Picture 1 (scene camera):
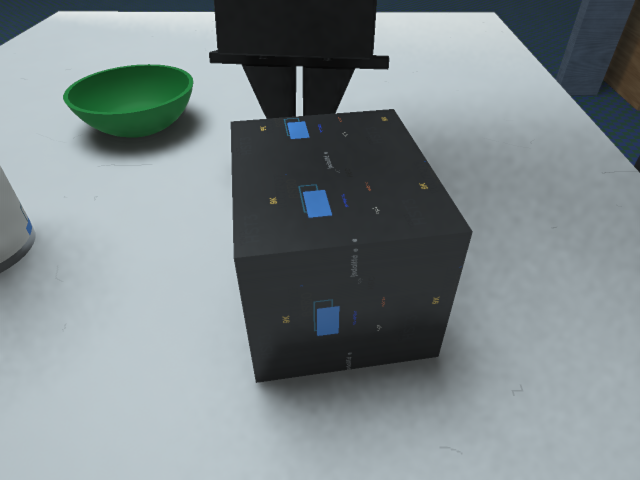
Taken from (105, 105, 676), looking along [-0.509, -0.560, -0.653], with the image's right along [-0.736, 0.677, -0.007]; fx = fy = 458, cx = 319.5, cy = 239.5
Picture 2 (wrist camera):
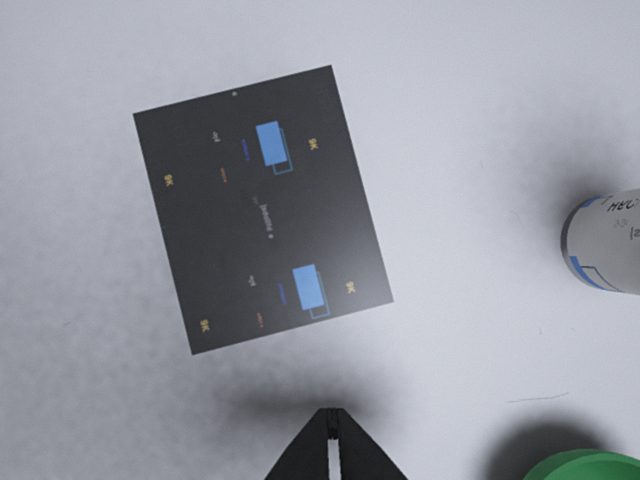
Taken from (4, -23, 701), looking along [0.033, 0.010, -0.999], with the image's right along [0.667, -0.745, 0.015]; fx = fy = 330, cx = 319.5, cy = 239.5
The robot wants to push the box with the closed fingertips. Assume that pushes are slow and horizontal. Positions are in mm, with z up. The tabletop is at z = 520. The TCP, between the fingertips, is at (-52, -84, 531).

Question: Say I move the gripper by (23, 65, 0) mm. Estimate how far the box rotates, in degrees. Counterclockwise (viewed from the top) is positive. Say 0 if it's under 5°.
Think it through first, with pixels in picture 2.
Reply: The push goes from (331, 412) to (265, 292).
In picture 2, it goes mostly up.
The center of mass is at (274, 216). Projected to the push's height, it's at (279, 221).
The push's line passes left of the center of mass.
Pushing up, left of the center of mass, turns it clockwise.
Answer: -11
